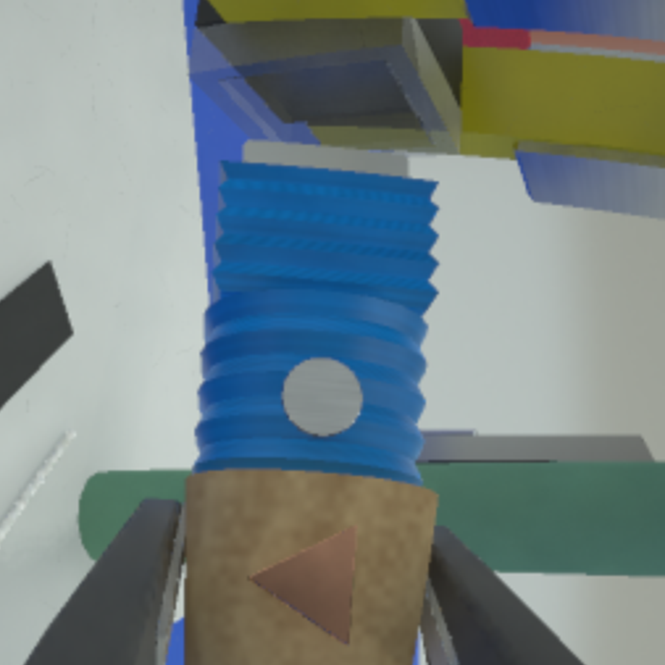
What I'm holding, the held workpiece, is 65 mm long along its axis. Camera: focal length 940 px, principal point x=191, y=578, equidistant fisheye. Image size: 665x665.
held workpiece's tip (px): x=318, y=179
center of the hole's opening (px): x=331, y=113
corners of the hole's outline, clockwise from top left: x=224, y=83, x=382, y=63, x=428, y=144, x=289, y=154
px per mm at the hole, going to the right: 7.2
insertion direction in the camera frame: [0.12, -0.99, 0.01]
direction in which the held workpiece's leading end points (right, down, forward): [0.08, -1.00, 0.03]
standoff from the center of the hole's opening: 11.8 mm
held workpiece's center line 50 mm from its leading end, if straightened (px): x=279, y=554
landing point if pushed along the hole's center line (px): x=325, y=105
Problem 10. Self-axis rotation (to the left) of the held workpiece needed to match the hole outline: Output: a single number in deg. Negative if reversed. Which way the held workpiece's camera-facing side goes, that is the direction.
+26.9
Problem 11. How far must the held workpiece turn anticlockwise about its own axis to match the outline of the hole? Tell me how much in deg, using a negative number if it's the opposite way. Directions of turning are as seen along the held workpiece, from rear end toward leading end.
+26.9
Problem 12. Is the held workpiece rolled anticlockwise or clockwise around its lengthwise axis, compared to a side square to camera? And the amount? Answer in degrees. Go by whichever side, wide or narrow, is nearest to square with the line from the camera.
clockwise, 4.7 degrees
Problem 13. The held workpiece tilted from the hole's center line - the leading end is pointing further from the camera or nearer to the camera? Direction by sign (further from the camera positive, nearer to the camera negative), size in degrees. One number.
+1.2
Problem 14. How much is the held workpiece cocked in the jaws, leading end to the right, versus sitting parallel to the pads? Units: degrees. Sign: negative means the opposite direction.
-1.0
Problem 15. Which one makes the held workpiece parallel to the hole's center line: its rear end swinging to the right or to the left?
left
